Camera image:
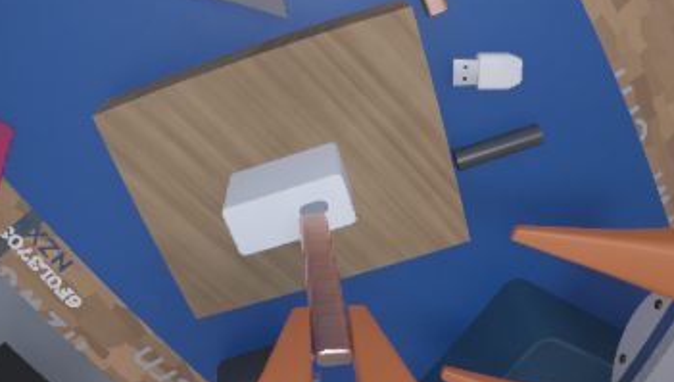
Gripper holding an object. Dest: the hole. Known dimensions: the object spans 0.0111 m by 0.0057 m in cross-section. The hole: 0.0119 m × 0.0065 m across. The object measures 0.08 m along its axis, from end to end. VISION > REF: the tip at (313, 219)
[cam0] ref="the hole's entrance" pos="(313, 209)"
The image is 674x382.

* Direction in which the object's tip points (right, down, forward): [-0.10, -0.45, 0.89]
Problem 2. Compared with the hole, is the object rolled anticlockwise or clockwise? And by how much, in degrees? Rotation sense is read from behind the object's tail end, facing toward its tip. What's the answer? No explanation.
17° clockwise
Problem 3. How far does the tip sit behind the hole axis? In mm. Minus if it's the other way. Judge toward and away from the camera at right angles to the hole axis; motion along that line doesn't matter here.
1
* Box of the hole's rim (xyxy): [299, 200, 328, 218]
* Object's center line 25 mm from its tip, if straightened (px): (315, 255)
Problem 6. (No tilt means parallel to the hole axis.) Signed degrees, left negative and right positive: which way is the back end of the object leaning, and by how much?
+3°
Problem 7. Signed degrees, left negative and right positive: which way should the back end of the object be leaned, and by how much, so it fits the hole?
-3°
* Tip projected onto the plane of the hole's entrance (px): (312, 210)
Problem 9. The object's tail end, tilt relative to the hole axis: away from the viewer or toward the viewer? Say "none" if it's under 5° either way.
none
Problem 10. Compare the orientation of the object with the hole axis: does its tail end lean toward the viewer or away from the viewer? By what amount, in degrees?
1° toward
